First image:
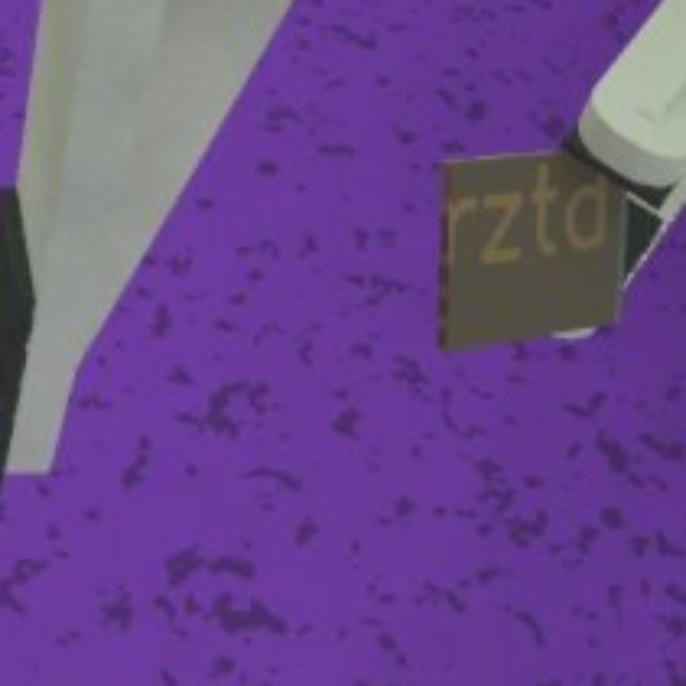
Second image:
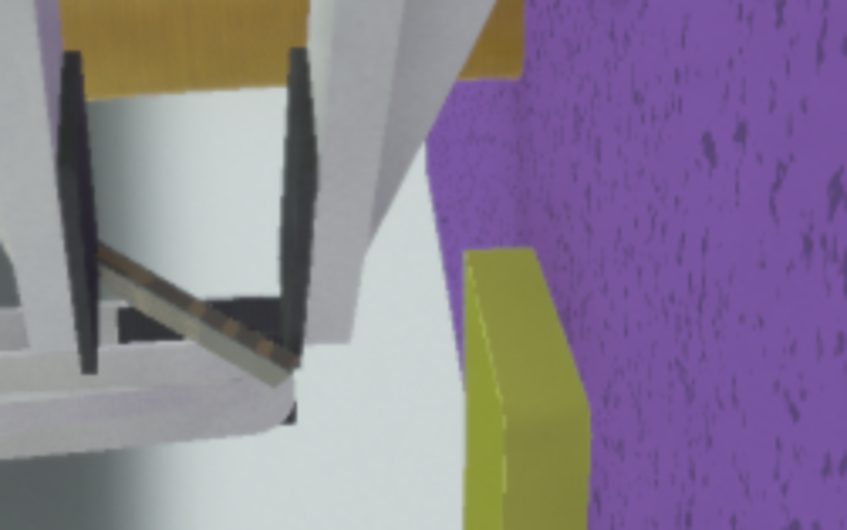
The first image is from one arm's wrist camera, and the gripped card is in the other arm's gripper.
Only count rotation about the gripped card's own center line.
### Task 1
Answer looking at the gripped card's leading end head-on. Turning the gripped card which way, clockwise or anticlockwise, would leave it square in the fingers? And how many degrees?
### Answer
clockwise, 31 deg
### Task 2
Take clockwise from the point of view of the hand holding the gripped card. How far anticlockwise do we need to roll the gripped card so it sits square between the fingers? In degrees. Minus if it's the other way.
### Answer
+31
